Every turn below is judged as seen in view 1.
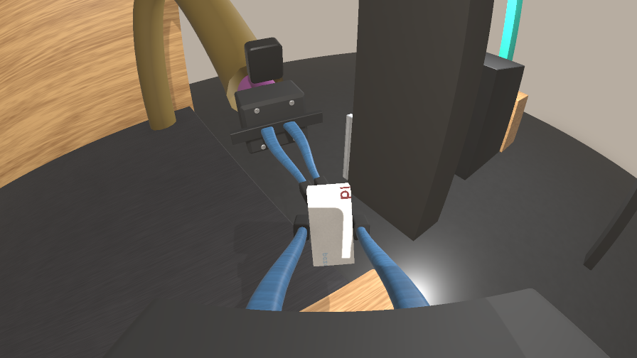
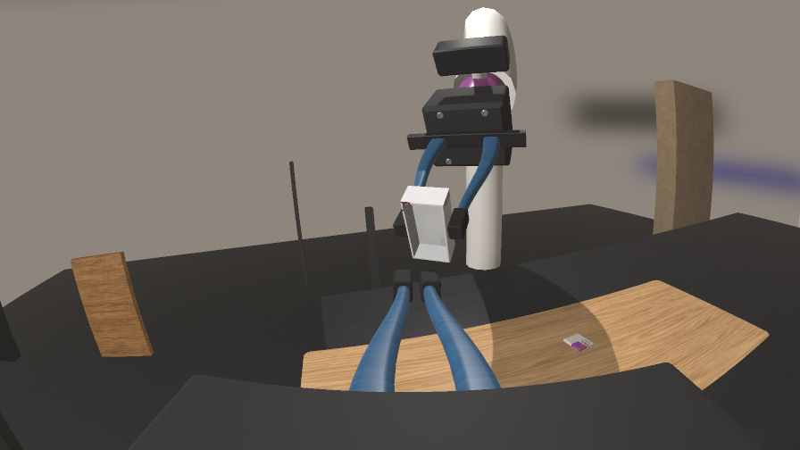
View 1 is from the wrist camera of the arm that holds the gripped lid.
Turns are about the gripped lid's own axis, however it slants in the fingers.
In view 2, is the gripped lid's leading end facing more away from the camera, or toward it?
Toward
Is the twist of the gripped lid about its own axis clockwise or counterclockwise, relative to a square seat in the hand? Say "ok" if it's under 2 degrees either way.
Counterclockwise
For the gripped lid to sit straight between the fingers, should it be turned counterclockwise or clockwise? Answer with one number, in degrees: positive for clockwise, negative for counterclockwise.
4
